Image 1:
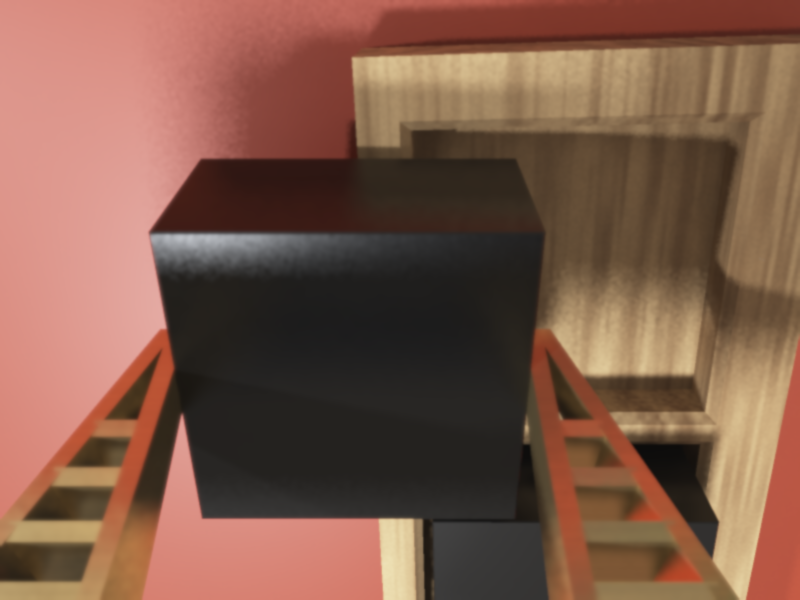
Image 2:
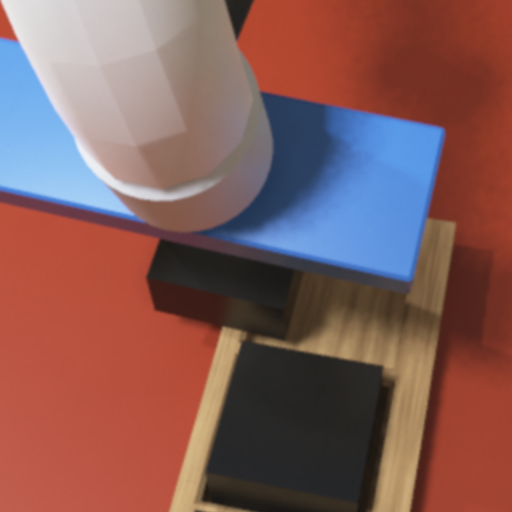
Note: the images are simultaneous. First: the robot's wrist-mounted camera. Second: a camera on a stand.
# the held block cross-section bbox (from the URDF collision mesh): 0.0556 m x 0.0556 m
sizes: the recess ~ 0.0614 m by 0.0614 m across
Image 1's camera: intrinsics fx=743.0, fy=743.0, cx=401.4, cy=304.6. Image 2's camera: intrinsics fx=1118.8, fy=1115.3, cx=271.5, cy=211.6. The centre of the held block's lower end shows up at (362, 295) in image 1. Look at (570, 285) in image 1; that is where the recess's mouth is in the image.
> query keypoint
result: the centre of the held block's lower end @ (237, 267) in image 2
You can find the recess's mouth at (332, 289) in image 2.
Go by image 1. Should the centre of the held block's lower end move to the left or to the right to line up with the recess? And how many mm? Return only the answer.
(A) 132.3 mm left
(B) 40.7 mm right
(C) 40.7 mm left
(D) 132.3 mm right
B
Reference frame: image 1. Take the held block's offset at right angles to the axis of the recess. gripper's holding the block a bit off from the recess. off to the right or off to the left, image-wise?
to the left
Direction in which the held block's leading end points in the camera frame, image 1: [0.00, -0.50, 0.87]
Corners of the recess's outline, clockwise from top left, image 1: (410, 132), (754, 123), (708, 416), (418, 417)
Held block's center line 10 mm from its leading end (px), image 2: (236, 256)
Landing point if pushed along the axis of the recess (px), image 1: (364, 286)
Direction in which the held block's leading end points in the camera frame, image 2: [0.02, 0.49, 0.87]
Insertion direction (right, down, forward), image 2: [0.04, 0.58, 0.81]
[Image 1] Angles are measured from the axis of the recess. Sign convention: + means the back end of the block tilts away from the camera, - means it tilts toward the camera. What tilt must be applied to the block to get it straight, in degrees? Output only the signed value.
-6.2
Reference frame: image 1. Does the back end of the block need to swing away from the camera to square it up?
No
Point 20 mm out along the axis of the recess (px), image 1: (588, 329)
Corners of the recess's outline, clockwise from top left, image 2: (277, 219), (416, 242), (393, 366), (244, 339)
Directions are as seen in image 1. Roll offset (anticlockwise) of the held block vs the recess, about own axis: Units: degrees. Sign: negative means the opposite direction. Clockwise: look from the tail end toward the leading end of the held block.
-2.1
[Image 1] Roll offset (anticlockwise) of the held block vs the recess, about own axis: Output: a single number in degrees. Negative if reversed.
-2.1
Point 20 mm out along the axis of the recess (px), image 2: (332, 263)
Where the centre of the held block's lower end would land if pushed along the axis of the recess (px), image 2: (238, 272)
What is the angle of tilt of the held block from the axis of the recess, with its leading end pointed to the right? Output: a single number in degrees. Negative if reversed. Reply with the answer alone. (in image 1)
-2.0
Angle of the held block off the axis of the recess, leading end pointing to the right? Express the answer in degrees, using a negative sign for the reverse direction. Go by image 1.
-2.0
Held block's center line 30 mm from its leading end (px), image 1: (354, 386)
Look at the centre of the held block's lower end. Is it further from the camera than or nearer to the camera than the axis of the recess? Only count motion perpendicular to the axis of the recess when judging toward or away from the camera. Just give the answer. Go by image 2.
Further
